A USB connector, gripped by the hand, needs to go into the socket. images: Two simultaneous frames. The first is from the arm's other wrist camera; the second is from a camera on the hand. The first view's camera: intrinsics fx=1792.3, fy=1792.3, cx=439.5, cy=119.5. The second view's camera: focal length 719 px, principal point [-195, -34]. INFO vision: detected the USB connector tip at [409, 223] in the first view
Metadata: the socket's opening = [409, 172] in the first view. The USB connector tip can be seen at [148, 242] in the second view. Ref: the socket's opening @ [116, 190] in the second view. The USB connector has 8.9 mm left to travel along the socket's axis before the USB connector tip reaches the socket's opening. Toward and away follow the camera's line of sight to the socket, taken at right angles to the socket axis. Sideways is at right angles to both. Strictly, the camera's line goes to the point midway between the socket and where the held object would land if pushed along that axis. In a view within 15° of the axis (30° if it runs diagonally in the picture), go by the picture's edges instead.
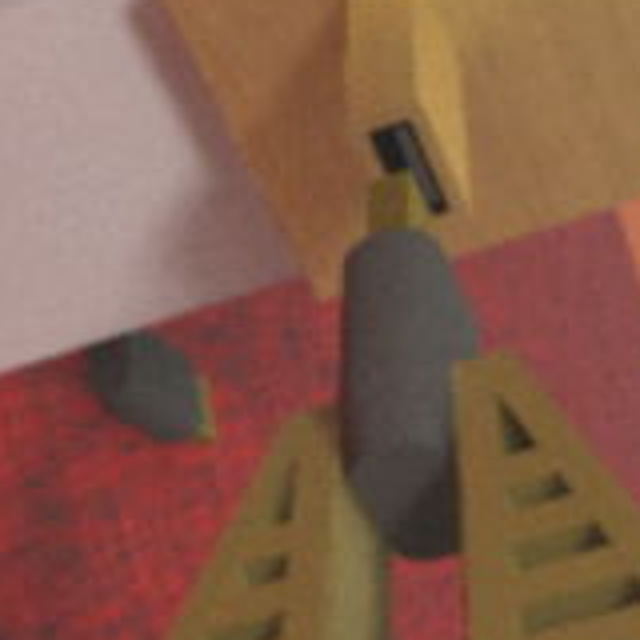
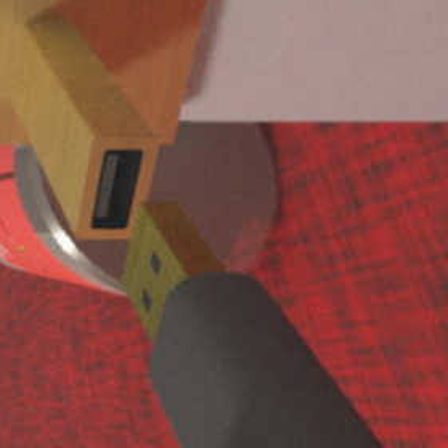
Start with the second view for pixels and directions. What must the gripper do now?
It's lined up and straight, so guide it straight in.

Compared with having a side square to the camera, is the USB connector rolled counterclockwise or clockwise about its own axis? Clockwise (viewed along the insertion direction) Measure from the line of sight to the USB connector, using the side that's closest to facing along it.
Clockwise

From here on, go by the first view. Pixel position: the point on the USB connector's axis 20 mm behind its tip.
[412, 352]

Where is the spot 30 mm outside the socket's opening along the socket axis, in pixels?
[415, 359]

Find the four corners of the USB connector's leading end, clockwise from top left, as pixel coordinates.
[365, 182], [409, 168], [452, 262], [410, 275]

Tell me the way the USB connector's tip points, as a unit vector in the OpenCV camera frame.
[-0.03, -0.52, 0.85]

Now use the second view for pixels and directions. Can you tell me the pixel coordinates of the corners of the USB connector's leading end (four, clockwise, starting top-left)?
[138, 200], [178, 200], [158, 282], [120, 282]

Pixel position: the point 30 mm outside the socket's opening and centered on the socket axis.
[253, 421]

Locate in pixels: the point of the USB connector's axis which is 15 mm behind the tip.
[218, 359]

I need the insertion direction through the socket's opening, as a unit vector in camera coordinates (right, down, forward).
[0.00, -0.38, 0.93]

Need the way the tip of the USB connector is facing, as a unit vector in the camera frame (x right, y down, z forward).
[0.00, -0.38, 0.93]

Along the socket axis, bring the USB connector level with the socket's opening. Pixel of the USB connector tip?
[117, 190]

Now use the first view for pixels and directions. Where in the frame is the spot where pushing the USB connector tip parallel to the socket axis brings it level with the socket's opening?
[408, 173]
